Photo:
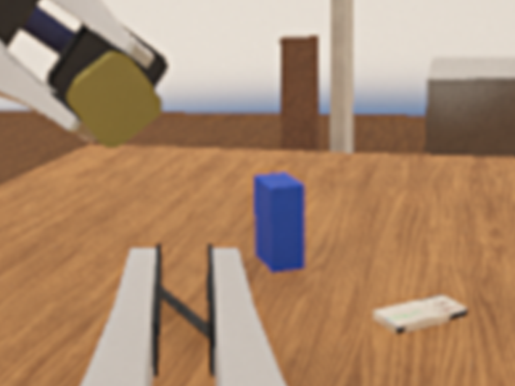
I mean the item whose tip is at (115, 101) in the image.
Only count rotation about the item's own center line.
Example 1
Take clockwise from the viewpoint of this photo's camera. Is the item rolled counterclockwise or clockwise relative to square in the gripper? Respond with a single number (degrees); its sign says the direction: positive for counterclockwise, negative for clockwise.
-17
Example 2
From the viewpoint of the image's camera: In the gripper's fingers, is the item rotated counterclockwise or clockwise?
Clockwise
